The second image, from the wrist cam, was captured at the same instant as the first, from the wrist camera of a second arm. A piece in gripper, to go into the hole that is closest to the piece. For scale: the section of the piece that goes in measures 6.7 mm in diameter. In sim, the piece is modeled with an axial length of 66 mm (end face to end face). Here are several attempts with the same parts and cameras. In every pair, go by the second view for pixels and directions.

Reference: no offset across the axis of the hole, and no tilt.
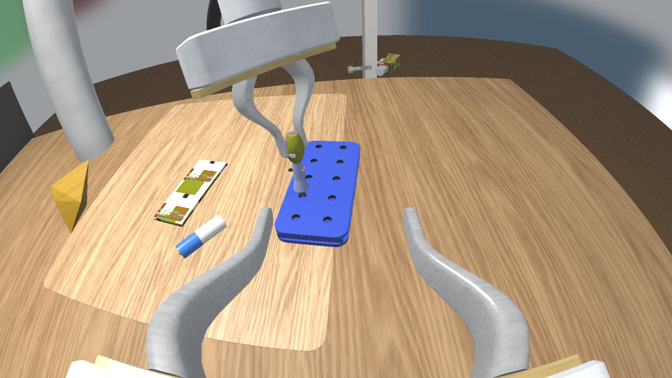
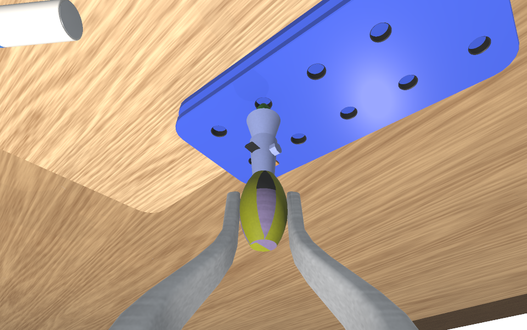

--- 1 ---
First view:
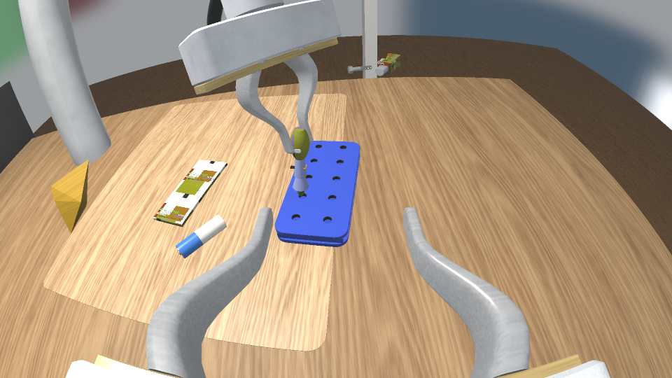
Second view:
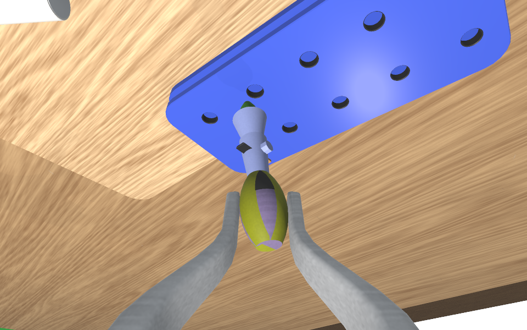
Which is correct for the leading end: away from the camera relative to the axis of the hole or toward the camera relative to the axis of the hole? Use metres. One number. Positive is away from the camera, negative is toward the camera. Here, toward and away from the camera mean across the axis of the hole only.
0.0028

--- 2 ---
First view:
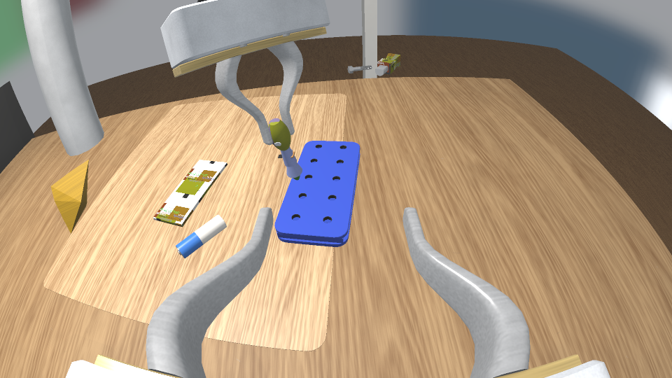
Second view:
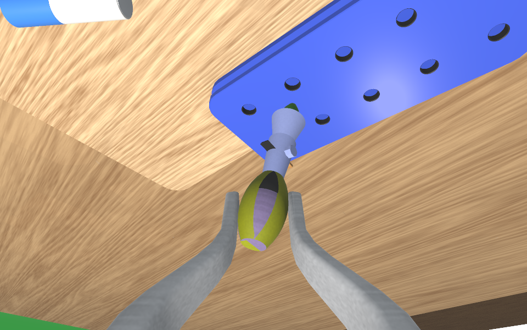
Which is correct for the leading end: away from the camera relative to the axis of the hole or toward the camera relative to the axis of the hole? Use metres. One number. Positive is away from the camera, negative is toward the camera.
-0.0031

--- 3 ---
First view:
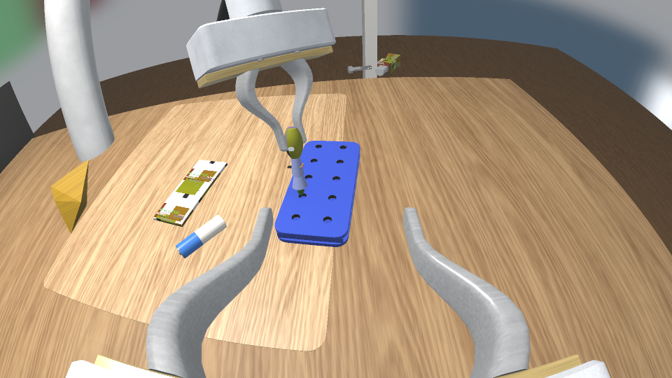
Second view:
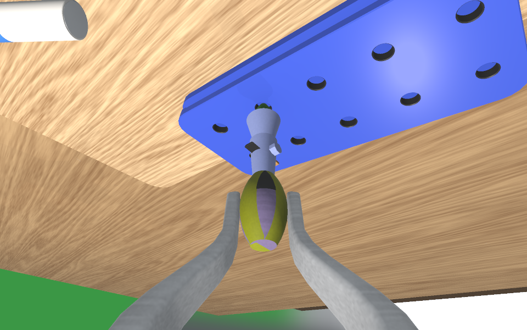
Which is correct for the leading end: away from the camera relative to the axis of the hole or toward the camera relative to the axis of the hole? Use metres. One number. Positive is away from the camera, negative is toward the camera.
-0.0019
